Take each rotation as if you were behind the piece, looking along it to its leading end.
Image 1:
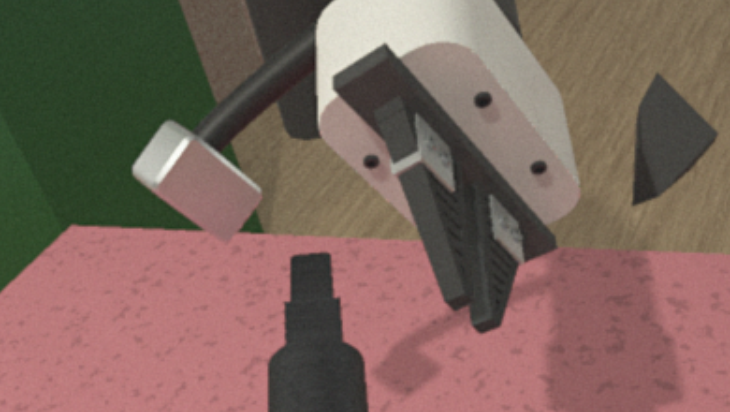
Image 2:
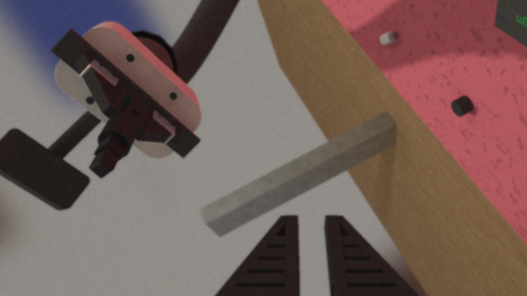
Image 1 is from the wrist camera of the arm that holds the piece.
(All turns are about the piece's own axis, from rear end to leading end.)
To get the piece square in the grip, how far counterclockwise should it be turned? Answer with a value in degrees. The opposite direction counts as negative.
-7
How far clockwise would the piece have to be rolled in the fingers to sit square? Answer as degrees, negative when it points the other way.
7
